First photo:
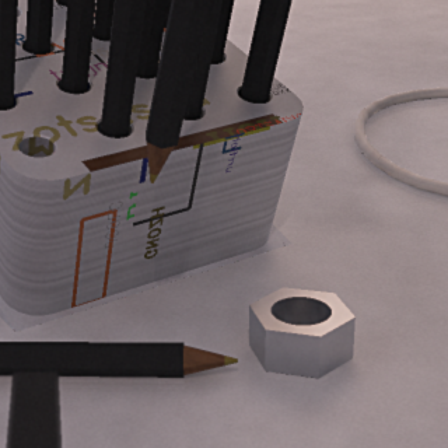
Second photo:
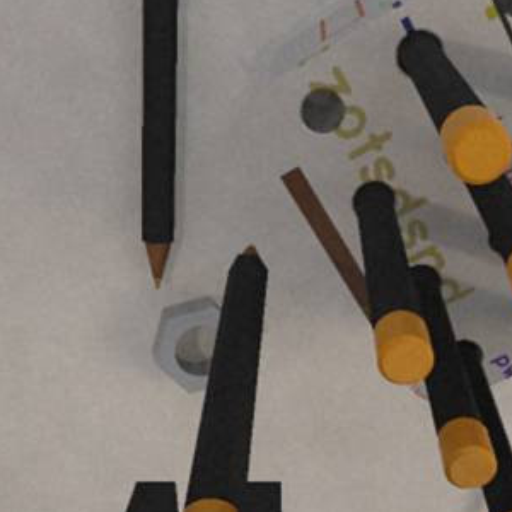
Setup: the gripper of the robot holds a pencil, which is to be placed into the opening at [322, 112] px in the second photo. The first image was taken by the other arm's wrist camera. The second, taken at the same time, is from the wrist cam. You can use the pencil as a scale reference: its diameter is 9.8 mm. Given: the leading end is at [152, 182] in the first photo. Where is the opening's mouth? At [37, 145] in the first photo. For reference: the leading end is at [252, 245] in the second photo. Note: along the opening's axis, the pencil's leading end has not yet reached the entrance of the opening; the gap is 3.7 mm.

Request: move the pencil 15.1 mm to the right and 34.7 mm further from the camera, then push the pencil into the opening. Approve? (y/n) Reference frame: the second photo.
No. That move goes the wrong way. Tilt the pencil's rear end 2° nearer to the camera, pivoting on its leading end. Shift the pencil 15.1 mm to the right and 34.7 mm nearer to the camera. Then slide it straight in.
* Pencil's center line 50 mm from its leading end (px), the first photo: [186, 20]
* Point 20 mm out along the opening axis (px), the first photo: [40, 86]
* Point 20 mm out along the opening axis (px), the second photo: [324, 133]
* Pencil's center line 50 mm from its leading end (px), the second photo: [238, 342]
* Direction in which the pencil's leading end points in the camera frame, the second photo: [0.00, -0.53, 0.85]
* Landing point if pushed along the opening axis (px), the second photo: [252, 240]
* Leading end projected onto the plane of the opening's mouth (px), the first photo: [150, 192]
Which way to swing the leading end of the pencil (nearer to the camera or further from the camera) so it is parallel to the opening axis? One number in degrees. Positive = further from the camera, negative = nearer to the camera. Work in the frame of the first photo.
0
